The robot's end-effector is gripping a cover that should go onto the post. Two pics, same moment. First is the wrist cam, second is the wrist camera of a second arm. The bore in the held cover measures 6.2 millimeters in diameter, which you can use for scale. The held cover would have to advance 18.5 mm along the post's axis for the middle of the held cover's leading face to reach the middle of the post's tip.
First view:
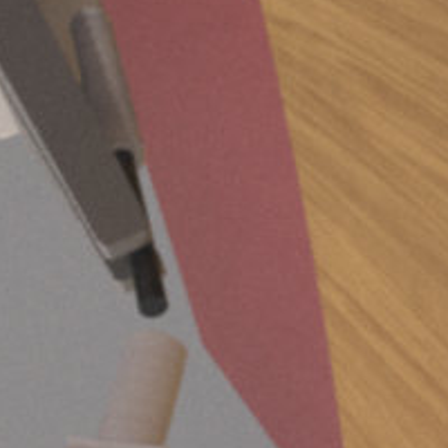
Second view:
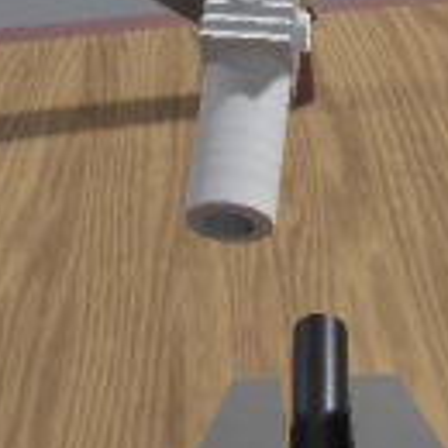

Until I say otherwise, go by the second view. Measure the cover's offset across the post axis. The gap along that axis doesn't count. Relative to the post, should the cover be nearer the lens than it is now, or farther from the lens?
Nearer

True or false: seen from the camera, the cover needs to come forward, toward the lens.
True

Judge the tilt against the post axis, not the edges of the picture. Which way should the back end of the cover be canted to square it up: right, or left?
It should be canted left.

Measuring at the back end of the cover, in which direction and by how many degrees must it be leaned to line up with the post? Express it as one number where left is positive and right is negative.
+4°

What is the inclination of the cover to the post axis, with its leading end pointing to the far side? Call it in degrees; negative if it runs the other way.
+25

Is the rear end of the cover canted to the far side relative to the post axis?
No

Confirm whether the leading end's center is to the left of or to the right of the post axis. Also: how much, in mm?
10 mm left

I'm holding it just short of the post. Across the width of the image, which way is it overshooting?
To the left.
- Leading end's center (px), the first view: (157, 346)
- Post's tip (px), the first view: (153, 307)
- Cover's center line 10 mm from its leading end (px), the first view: (142, 400)
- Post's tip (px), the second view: (320, 333)
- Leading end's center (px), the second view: (228, 224)
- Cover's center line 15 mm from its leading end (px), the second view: (243, 111)
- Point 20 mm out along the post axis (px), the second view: (320, 211)
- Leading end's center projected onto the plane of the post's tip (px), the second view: (219, 338)
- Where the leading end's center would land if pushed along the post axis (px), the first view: (141, 268)

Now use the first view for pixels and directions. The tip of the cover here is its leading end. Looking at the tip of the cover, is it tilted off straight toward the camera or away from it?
Toward
